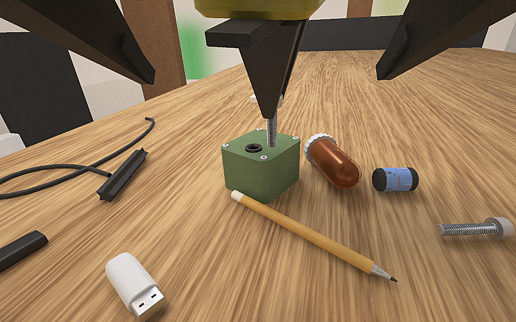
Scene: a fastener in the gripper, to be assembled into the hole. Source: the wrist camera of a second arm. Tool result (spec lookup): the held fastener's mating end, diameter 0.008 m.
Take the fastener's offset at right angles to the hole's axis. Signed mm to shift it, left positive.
15.7 mm

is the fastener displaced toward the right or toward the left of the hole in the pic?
toward the right

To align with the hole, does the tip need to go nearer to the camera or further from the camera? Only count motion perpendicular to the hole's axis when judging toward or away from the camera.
Further

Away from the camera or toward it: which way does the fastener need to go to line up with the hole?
away

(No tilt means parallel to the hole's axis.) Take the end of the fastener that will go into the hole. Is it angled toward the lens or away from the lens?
Away from the lens

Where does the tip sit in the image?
(271, 145)

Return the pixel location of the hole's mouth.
(253, 146)

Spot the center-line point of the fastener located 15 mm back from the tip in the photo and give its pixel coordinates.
(271, 129)

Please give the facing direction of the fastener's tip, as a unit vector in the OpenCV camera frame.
[0.03, 0.78, 0.63]

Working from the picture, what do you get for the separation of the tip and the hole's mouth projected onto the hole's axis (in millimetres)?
6.5

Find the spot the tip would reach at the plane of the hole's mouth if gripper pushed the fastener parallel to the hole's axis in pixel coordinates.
(272, 152)

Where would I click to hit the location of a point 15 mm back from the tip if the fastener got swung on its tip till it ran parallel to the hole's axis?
(271, 127)
